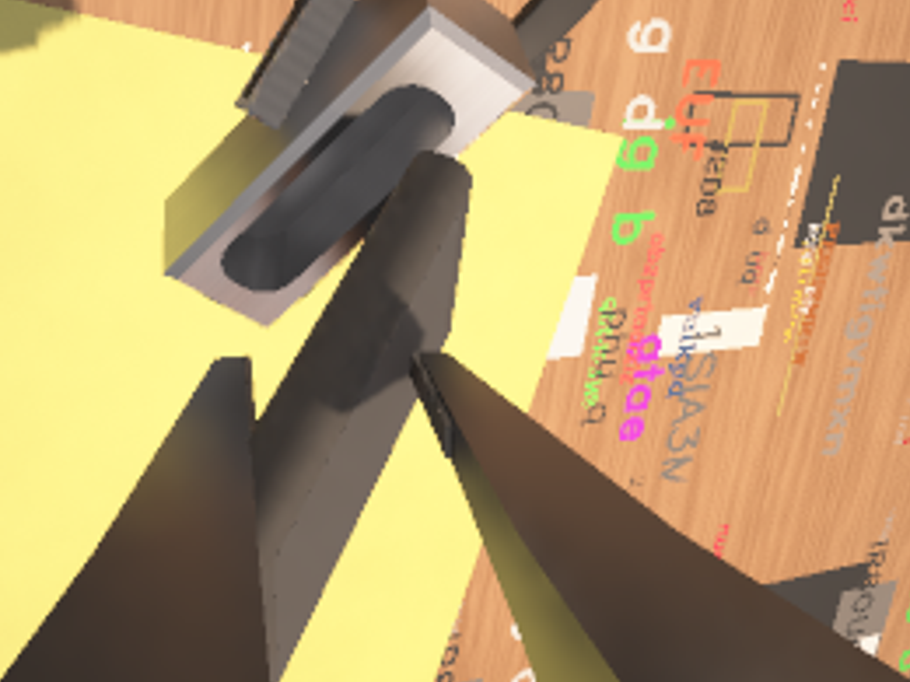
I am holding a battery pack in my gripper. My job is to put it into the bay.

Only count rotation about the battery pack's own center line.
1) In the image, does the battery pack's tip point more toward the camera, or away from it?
away
